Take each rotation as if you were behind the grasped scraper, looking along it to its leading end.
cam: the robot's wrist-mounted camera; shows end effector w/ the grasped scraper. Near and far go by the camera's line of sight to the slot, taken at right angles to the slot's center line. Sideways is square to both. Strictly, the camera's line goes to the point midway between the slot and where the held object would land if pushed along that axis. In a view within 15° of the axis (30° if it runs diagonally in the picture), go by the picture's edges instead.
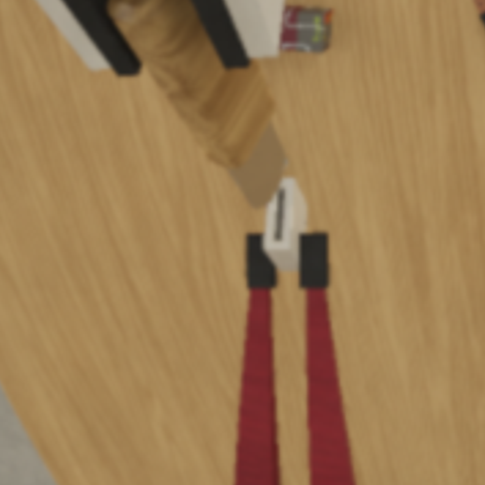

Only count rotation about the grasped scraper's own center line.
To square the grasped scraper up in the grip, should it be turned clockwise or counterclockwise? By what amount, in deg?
Counterclockwise, 24°
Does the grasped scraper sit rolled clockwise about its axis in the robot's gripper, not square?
Yes
